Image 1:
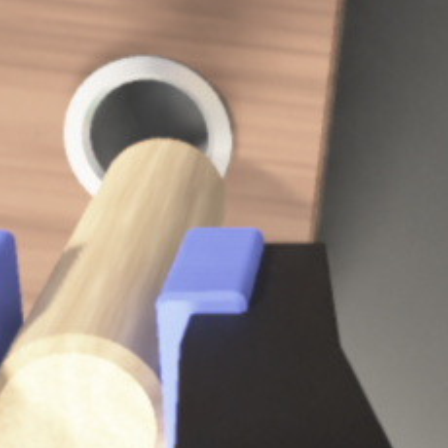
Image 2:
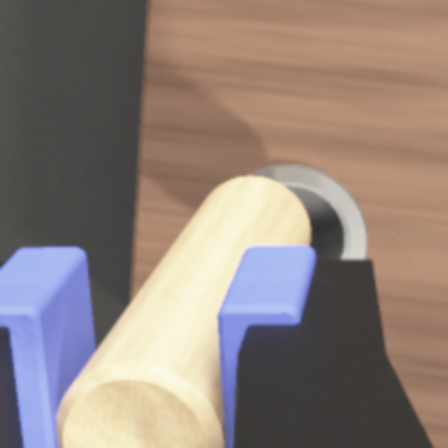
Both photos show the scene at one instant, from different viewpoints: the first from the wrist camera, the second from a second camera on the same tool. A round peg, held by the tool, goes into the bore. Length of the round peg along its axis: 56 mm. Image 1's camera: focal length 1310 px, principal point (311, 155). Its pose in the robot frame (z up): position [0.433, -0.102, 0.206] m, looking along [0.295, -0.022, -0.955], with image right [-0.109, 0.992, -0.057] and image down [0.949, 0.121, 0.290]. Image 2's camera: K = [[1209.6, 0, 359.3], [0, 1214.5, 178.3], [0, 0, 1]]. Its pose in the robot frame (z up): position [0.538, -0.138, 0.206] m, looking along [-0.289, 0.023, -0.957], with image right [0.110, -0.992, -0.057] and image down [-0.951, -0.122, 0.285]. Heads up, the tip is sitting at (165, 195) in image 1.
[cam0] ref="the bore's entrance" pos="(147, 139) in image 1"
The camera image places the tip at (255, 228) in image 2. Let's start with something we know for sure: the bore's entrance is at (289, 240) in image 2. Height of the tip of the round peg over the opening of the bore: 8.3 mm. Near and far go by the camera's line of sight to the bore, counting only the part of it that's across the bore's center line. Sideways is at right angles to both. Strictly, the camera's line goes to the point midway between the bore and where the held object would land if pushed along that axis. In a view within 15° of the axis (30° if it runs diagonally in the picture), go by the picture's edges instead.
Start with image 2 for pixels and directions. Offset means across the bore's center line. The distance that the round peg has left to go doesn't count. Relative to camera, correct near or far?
Far
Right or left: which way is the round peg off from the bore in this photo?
It's off to the left.
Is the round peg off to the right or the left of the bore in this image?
The left
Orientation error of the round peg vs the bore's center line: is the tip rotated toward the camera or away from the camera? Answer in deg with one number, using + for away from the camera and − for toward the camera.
-0.9
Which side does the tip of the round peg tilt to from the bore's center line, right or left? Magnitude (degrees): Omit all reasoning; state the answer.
Right, 2.1°
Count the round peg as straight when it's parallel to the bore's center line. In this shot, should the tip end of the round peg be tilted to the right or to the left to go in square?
It should be tilted to the left.
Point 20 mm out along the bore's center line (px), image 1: (115, 190)
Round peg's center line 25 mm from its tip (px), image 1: (134, 275)
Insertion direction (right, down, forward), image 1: [0.06, -0.29, 0.96]
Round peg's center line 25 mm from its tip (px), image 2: (213, 304)
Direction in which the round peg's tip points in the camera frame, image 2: [0.10, -0.29, 0.95]
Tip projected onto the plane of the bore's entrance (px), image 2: (264, 208)
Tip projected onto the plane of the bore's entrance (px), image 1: (176, 174)
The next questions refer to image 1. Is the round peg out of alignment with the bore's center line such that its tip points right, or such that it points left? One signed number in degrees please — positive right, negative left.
-1.9
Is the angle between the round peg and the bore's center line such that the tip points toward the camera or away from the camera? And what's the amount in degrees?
Away, 1.2°
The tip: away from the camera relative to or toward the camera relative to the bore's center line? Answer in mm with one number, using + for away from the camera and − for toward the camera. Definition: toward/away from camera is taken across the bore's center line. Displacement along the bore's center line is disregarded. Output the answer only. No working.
+2
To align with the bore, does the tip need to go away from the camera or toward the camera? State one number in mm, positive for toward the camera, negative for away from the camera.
+2
